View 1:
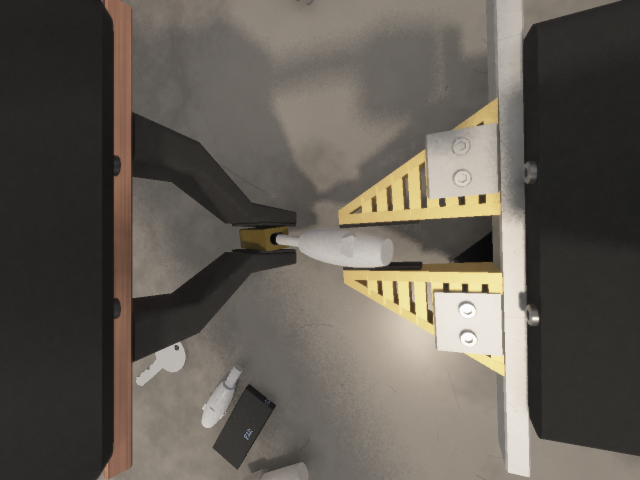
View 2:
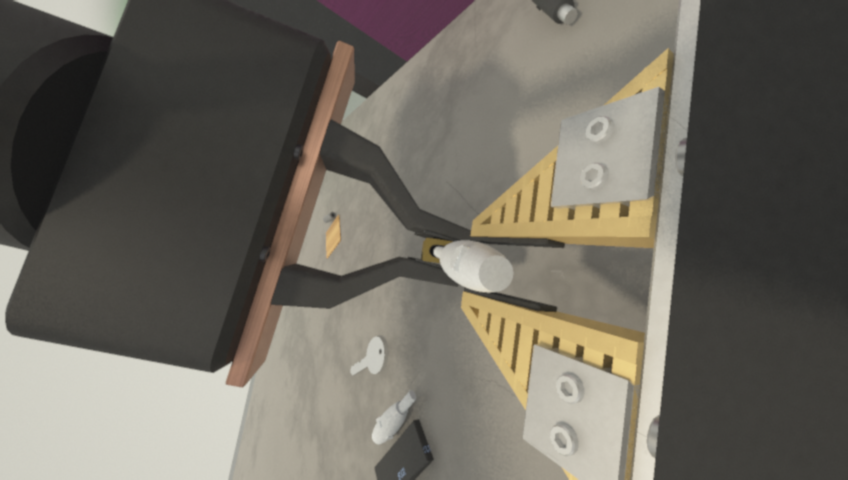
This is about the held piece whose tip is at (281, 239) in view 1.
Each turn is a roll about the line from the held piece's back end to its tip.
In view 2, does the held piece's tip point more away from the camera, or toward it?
away
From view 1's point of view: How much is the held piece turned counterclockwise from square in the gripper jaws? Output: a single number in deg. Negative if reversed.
-16
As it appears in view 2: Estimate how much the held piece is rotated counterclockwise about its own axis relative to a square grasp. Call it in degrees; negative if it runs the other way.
-16
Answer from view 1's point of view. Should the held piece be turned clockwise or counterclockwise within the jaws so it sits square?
counterclockwise
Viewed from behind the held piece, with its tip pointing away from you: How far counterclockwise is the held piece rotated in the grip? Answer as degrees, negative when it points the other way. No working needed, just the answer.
-16
